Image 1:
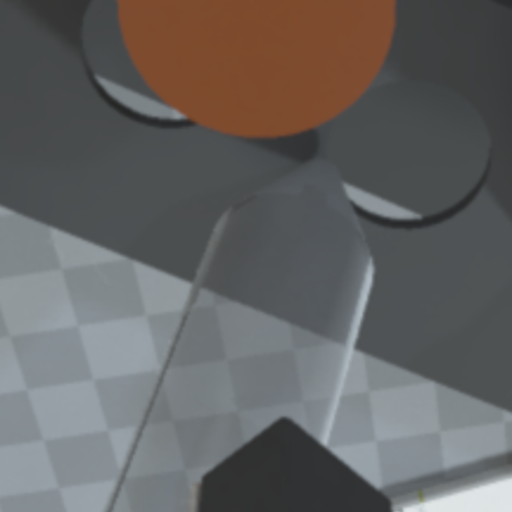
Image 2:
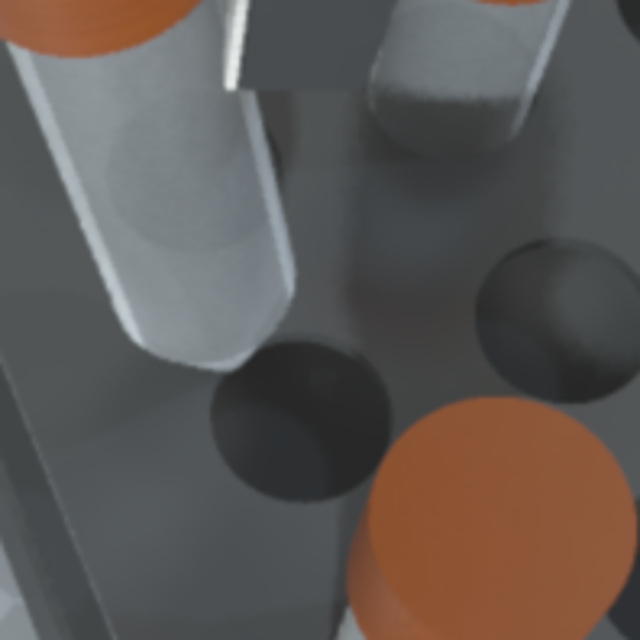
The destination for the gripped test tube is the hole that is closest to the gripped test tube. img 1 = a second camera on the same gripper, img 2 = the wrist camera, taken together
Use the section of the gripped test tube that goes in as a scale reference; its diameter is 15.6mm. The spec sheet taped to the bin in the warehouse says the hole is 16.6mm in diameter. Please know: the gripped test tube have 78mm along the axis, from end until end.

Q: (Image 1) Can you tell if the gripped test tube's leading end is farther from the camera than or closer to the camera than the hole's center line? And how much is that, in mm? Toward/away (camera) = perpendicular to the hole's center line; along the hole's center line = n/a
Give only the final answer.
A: Farther, 0.6 mm

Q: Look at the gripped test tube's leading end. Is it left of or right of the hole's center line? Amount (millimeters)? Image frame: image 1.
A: Left, 8.8 mm

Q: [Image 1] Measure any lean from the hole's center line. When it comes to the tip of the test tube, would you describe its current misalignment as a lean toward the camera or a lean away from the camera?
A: Toward

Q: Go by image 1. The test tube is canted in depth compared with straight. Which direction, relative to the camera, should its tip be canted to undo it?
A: Away from the camera
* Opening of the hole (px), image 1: (408, 157)
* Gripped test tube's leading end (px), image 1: (320, 175)
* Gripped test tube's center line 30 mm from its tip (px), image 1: (253, 374)
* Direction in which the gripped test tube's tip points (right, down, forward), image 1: [0.20, -0.72, 0.67]
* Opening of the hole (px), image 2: (301, 416)
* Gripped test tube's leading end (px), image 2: (225, 351)
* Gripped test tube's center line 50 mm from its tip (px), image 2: (129, 47)
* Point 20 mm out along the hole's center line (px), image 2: (324, 329)
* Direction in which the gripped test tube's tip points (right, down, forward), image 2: [0.20, 0.31, 0.93]
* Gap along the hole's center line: 2.3 mm
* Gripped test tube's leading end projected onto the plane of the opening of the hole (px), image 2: (224, 360)
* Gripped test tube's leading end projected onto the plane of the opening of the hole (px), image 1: (320, 163)

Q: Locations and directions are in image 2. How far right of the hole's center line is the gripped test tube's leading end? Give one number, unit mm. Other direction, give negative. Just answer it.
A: -7.9

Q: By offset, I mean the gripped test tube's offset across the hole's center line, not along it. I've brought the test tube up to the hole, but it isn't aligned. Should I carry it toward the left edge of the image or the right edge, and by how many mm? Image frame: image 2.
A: The right edge, 7.9 mm
